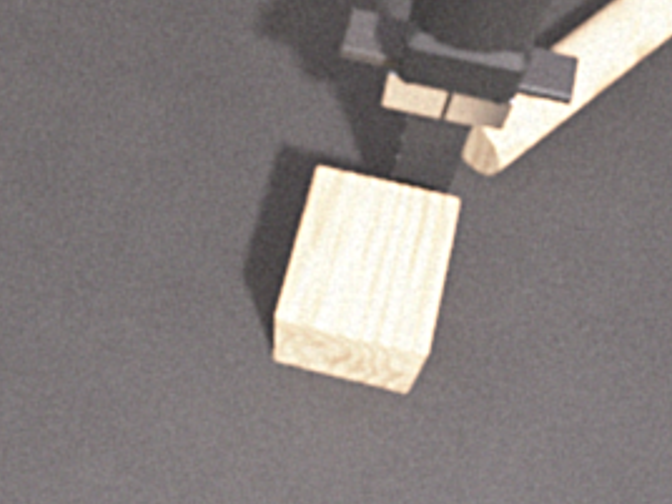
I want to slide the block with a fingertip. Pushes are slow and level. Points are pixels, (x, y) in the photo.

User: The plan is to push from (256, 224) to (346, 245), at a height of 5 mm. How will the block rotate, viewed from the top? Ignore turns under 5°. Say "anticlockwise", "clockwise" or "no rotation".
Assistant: clockwise
